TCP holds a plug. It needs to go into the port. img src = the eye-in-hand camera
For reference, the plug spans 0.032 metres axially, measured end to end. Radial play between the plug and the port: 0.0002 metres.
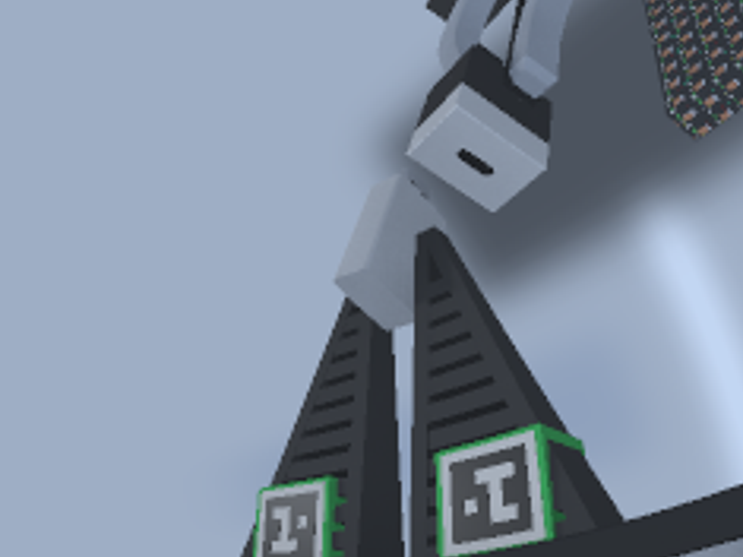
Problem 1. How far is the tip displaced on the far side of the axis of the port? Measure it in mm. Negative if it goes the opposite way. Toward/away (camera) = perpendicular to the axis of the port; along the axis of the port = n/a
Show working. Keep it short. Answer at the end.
Tip at [416, 181], port at [475, 163]
Gap along the axis ≈ 0.9 mm
Pushed straight in, it lands at [417, 178]
Its miss has a component of 29.7 px away from the camera
Scale that way ≈ 3.73 px/mm
Offset = 29.7 / 3.73 = 8.0 mm
Answer: 8.0
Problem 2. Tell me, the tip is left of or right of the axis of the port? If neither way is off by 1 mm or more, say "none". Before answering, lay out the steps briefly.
Tip at [416, 181], port at [475, 163]
Gap along the axis ≈ 0.9 mm
Pushed straight in, it lands at [417, 178]
Its miss has a component of 51.7 px left
Scale that way ≈ 4.96 px/mm
Offset = 51.7 / 4.96 = 10.4 mm
Answer: left
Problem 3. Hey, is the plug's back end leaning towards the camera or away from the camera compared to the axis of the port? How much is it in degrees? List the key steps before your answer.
Tip at [416, 181]
30 mm back along its center line: [379, 291]
If it were straight, that would be at [380, 290]
The difference has a component of 0.8 px away from the camera
At about 3.5 px/mm, that's 0.8 / 3.5 = 0.2 mm
Its back end leans asin(0.2 / 30) = 0° that way
Answer: 0 degrees
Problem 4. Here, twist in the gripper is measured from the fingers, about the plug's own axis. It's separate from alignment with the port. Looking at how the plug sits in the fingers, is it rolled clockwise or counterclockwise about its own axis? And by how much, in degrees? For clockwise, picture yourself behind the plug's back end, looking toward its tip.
clockwise, 1 degree
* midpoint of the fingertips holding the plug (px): [402, 248]
